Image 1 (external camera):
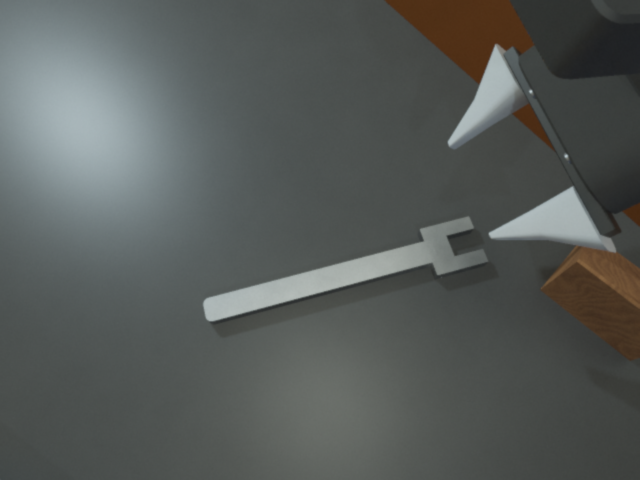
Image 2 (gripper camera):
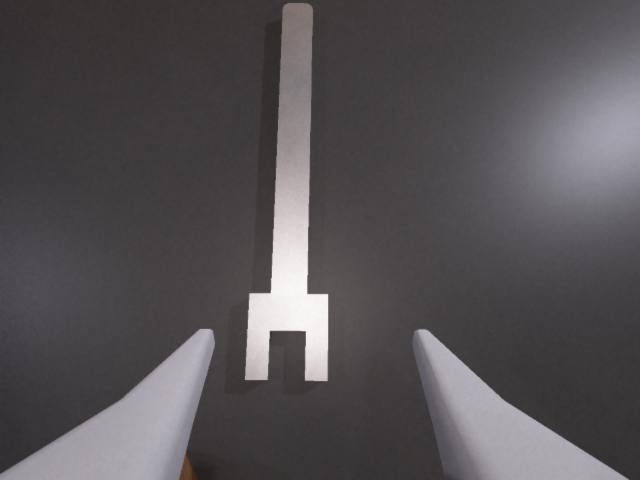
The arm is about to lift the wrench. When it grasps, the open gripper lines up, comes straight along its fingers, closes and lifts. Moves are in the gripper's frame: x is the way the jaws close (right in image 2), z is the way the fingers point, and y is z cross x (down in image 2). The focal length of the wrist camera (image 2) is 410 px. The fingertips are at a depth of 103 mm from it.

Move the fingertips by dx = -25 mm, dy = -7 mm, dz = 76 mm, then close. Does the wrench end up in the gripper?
No
